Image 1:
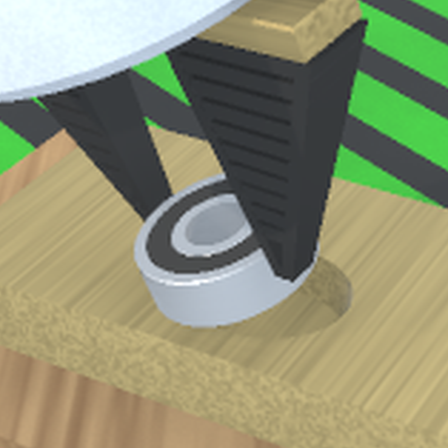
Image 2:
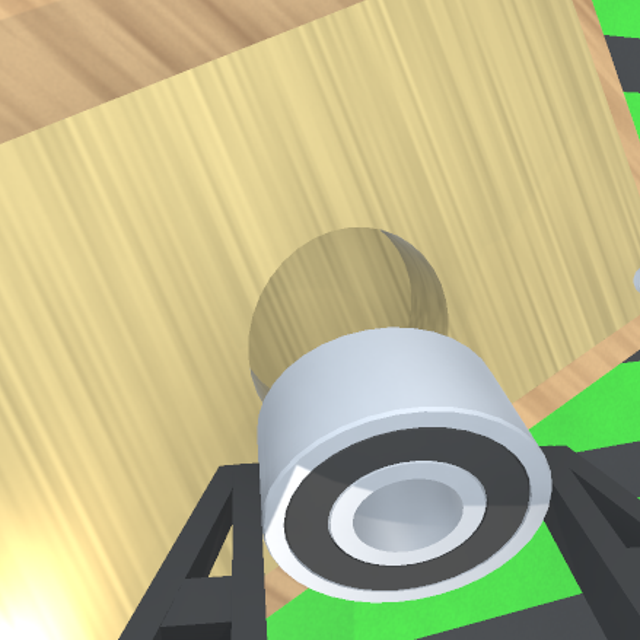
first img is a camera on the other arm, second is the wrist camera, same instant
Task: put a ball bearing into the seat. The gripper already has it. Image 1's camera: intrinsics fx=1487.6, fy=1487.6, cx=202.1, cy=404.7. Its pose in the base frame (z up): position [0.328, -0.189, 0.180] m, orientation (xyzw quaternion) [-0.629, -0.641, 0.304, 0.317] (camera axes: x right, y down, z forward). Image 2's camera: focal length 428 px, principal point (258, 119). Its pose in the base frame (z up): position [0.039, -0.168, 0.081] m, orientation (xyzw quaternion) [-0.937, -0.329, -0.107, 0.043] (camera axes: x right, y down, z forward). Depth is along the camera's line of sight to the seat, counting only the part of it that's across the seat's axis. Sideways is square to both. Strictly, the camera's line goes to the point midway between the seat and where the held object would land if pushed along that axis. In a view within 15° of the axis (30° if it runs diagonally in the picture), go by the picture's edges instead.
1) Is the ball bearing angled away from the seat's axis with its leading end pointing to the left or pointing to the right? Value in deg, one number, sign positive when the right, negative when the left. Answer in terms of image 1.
+21
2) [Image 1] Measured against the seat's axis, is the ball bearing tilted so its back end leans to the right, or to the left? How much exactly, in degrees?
Left, 21°
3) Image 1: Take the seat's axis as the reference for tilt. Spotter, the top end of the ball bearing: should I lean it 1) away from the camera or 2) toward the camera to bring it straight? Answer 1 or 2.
1
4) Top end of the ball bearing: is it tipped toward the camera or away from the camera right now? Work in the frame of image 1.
toward
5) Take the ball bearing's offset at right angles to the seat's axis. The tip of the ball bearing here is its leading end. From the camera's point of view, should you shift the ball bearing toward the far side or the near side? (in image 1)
The far side
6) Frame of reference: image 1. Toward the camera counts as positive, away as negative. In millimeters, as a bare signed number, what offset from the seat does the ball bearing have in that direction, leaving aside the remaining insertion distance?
5.2
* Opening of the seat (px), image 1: (266, 288)
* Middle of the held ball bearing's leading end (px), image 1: (235, 267)
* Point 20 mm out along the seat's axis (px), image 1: (272, 200)
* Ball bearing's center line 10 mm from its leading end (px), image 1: (217, 226)
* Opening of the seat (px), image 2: (354, 335)
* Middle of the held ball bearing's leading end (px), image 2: (378, 424)
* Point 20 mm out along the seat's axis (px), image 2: (435, 423)
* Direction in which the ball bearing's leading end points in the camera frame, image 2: [-0.05, -0.32, 0.95]
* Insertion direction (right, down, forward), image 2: [-0.23, 0.01, 0.97]
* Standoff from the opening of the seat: 8.0 mm
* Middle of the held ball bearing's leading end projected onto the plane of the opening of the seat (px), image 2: (352, 388)
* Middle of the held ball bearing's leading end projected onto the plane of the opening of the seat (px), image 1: (233, 302)
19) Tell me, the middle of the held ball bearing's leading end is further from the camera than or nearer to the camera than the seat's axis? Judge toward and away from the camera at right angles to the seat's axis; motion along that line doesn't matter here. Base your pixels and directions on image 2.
Further
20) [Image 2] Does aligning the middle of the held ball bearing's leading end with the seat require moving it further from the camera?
No
